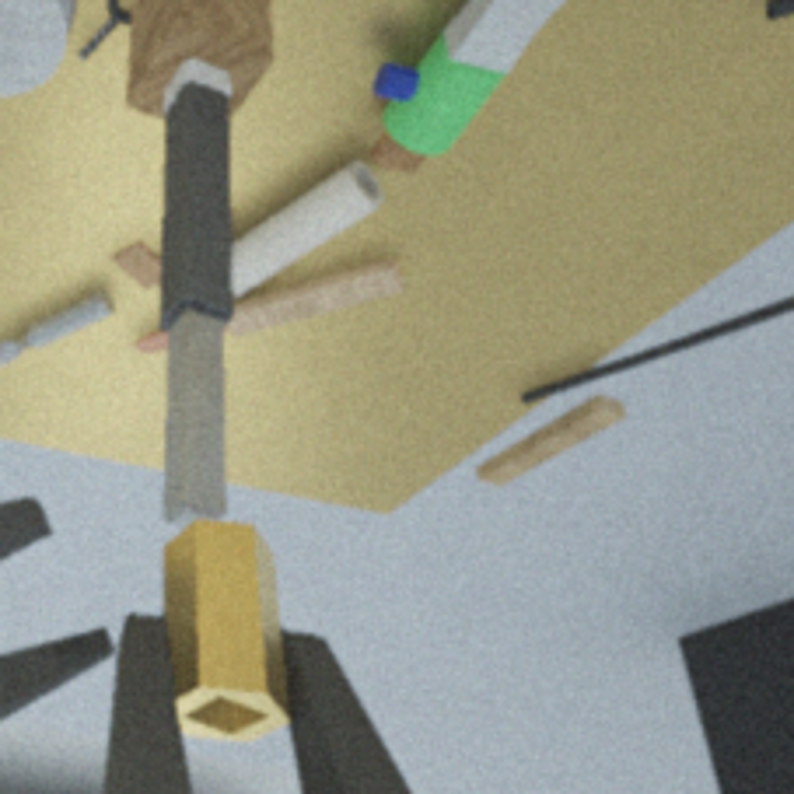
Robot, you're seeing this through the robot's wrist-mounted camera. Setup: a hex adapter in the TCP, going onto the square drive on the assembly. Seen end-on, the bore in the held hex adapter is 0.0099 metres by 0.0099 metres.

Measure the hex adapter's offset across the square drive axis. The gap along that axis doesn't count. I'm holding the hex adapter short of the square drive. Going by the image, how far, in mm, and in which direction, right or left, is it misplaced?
4 mm, right
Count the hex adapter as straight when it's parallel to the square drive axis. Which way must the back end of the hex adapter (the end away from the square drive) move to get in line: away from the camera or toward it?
Away from the camera
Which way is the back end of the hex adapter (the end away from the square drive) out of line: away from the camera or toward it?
Toward it
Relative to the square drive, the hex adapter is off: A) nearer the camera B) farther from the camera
A
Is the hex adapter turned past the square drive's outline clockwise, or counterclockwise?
clockwise
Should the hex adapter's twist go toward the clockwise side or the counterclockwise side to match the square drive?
counterclockwise
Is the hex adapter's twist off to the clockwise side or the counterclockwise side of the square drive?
clockwise
